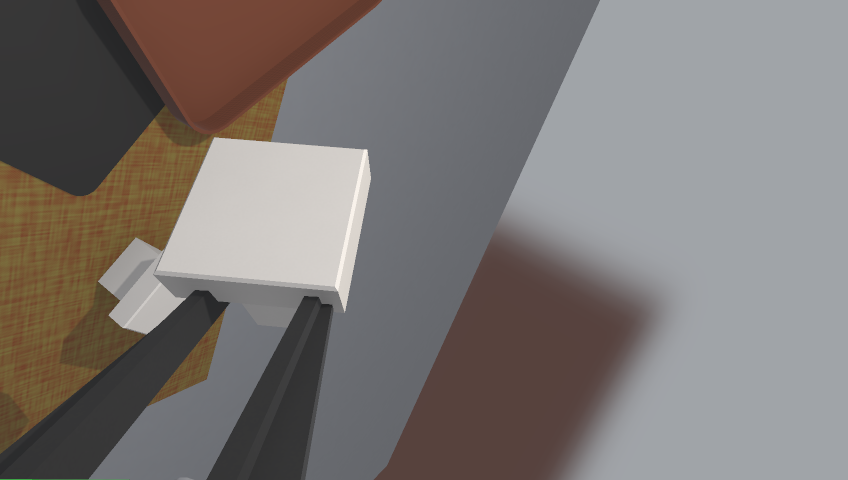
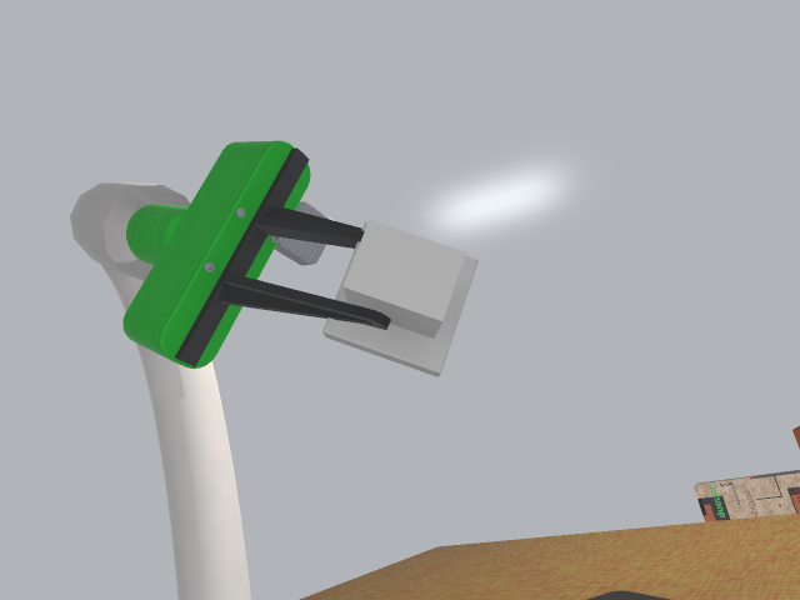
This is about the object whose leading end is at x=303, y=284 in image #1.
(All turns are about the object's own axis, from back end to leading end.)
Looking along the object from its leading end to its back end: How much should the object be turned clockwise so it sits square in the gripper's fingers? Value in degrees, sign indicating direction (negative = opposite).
5
